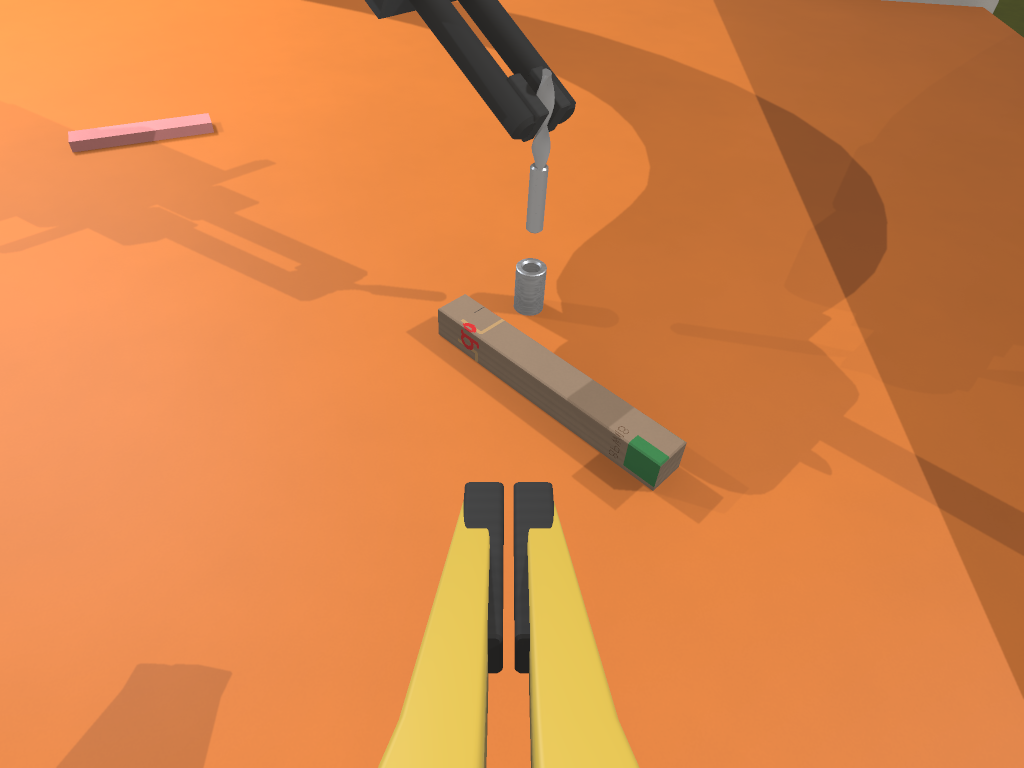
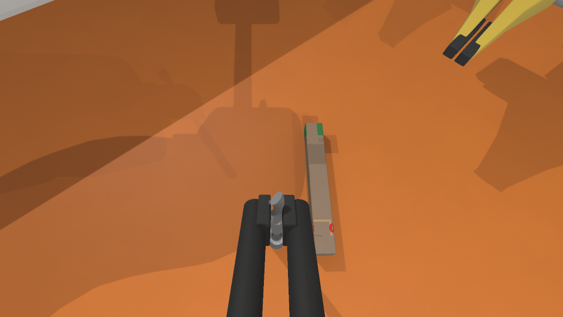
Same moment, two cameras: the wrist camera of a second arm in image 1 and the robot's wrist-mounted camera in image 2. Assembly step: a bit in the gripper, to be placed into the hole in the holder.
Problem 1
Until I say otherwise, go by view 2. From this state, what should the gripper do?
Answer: It's lined up and straight, so push it straight in.

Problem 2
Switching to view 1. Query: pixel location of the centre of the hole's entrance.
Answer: (531, 266)

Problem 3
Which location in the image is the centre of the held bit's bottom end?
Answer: (534, 229)

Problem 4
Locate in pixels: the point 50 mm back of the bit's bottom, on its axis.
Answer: (543, 115)

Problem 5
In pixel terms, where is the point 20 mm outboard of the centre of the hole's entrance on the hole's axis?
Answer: (534, 227)

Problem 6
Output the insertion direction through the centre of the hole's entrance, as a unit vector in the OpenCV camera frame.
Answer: [-0.04, 0.72, 0.69]

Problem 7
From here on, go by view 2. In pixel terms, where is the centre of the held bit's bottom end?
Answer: (276, 229)

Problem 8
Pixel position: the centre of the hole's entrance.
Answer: (276, 234)

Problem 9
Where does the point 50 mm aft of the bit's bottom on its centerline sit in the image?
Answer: (276, 208)

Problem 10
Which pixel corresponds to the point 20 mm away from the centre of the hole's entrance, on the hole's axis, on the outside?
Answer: (276, 229)

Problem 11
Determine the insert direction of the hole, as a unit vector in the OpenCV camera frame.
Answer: [-0.02, 0.46, 0.89]

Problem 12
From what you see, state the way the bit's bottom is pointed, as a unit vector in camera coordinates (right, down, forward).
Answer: [-0.01, 0.46, 0.89]

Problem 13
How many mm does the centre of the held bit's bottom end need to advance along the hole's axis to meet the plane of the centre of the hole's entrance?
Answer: 19 mm

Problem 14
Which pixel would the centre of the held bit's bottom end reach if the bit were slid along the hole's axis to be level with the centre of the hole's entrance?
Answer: (276, 234)

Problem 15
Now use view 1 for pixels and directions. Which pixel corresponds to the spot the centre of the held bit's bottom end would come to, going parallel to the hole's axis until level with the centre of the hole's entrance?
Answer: (531, 266)
